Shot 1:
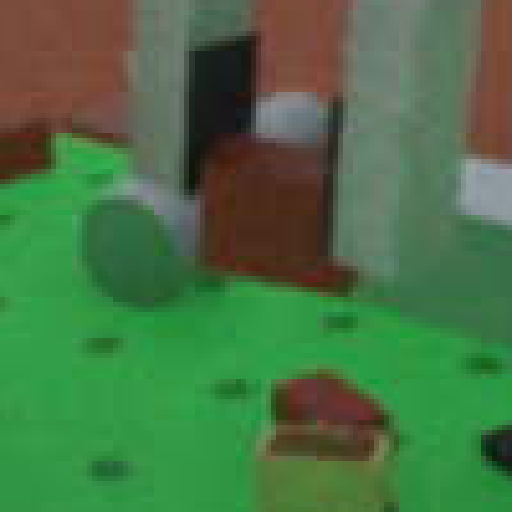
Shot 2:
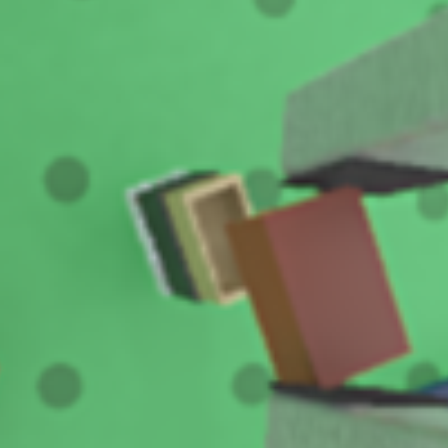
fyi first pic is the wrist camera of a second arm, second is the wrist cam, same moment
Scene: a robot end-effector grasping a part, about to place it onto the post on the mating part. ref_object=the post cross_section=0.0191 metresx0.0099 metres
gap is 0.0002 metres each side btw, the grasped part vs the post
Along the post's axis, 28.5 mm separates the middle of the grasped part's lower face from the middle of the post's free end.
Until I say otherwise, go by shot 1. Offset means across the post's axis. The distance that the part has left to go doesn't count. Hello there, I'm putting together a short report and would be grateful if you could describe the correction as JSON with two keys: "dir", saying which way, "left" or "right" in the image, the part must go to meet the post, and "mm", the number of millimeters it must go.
{"dir": "right", "mm": 4}
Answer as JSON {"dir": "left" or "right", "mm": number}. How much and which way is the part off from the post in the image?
{"dir": "left", "mm": 4}
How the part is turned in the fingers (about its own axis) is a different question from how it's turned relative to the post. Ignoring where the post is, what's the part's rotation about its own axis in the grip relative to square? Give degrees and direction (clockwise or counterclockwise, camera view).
23° counterclockwise
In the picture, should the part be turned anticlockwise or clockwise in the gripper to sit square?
clockwise
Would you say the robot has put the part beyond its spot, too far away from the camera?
Yes
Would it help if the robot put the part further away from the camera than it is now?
No
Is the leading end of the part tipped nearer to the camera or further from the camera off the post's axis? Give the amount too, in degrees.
further, 3°
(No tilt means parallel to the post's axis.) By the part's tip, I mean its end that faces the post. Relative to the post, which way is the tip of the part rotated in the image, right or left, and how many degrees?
Left, 5 degrees
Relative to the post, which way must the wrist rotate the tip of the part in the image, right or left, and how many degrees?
Right, 5 degrees
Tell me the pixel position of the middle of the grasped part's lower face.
(285, 267)
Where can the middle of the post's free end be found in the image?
(322, 444)
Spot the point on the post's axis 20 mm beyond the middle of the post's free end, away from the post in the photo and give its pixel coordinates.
(317, 327)
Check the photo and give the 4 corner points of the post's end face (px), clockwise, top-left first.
(270, 423), (389, 434), (377, 467), (254, 455)
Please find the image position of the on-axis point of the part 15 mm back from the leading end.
(290, 173)
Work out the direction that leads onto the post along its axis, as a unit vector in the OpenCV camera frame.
[-0.04, 0.92, 0.40]
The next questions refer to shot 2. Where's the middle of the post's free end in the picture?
(230, 239)
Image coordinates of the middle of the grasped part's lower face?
(292, 288)
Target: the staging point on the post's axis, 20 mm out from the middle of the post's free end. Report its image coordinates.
(272, 245)
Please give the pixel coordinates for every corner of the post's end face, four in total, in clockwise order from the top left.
(183, 194), (238, 173), (275, 283), (222, 305)
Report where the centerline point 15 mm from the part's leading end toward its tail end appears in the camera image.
(334, 286)
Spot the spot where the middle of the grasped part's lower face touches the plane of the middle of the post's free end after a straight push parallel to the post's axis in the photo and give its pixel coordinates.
(229, 273)
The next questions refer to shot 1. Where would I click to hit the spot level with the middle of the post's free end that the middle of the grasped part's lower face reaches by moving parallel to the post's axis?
(293, 435)
